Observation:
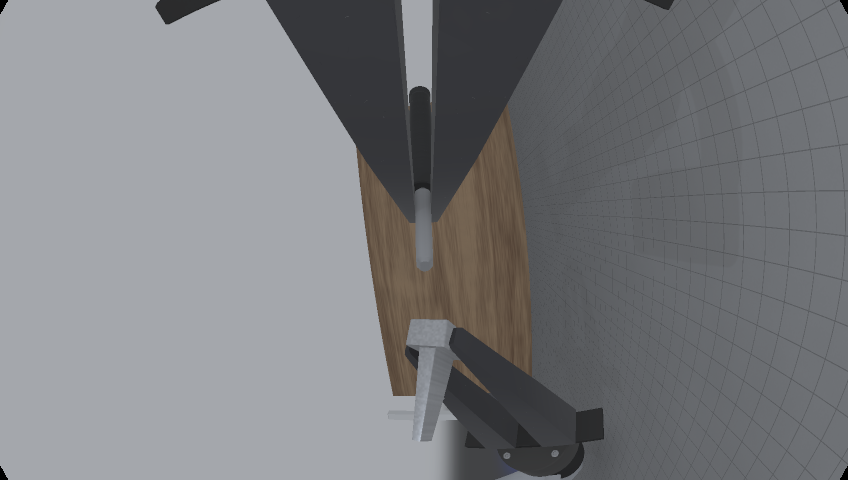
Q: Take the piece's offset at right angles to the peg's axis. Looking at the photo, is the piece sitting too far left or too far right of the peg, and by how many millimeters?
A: Too far right, 6.1 mm

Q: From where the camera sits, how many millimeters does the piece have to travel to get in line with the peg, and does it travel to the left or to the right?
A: 6.1 mm, to the left

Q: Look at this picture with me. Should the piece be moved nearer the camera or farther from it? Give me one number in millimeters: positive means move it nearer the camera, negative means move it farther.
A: -3.5 mm

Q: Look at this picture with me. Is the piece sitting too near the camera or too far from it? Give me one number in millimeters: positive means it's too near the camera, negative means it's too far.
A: +3.5 mm

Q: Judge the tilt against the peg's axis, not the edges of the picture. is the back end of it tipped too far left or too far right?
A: left

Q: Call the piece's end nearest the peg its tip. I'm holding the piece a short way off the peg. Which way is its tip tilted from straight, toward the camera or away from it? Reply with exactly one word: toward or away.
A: away

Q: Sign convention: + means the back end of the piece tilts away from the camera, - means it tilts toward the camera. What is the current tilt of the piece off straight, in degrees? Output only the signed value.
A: -7
